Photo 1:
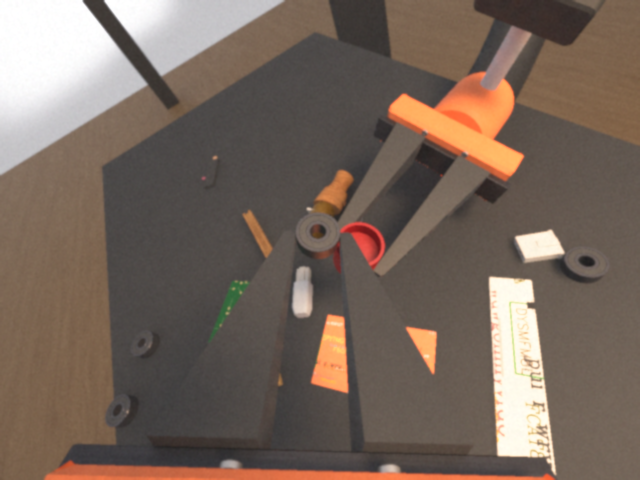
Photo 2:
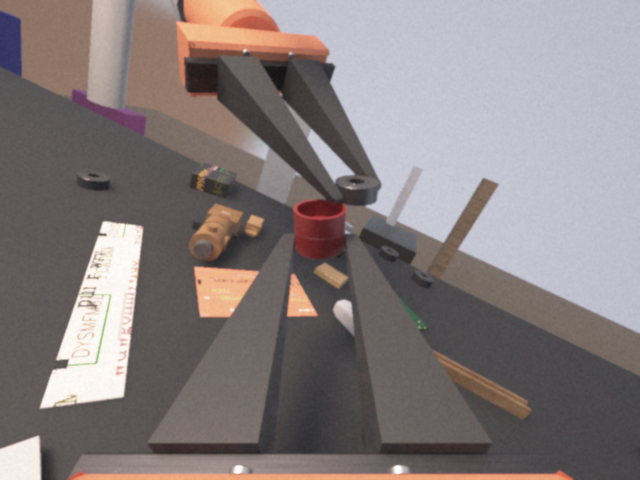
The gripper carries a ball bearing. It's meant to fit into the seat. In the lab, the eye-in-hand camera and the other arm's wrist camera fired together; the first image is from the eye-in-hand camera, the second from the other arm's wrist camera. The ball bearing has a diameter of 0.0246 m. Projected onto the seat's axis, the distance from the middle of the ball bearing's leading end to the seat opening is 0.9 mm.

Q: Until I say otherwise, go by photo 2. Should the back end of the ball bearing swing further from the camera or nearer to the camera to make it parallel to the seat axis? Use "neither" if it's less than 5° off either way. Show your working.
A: If it were straight, the ball bearing would be seen about 70° from end-on
It's seen about 70° from end-on
Its back end leans 70 - 70 = 0°
So: neither

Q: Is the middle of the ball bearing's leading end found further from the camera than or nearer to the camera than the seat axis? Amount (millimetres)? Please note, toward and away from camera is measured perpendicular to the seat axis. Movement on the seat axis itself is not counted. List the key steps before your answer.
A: Photo 2: leading end at (355, 198), seat at (320, 208)
Photo 1: leading end at (317, 239), seat at (360, 243)
Let g be the gap along the axis, d the offset away from photo 2's camera, and s the offset to the right in photo 2
s ≈ 19.6 mm
In photo 2 it looks 6.0 mm out along the axis: 0.93 g + 0.38 d - 0.03 s = 6.0
In photo 1 it looks -5.4 mm out along the axis: 0.44 g - 0.83 d + 0.33 s = -5.4
Solving: g = 1.0 mm, d = 14.8 mm
So: further, 14.8 mm

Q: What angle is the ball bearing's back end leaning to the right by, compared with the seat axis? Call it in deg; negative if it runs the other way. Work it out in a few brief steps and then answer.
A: Leading end at (355, 198)
10 mm back along its center line: (356, 181)
If it were straight, that would be at (356, 181)
The difference has a component of 0.3 px to the right
At about 1.79 px/mm, that's 0.3 / 1.79 = 0.2 mm
Its back end leans asin(0.2 / 10) = 1° that way, so its leading end points to the left
So: 1
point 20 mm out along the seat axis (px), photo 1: (365, 227)
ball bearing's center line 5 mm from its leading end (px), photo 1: (317, 235)
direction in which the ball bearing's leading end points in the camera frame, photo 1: [-0.01, 0.45, 0.90]
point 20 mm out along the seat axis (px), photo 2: (320, 171)
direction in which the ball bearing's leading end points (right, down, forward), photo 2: [-0.02, 0.88, 0.48]
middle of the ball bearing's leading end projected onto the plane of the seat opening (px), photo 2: (355, 199)
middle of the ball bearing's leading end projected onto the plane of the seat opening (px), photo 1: (317, 240)

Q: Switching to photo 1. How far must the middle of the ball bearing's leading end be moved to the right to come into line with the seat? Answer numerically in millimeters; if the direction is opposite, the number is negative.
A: 24.4
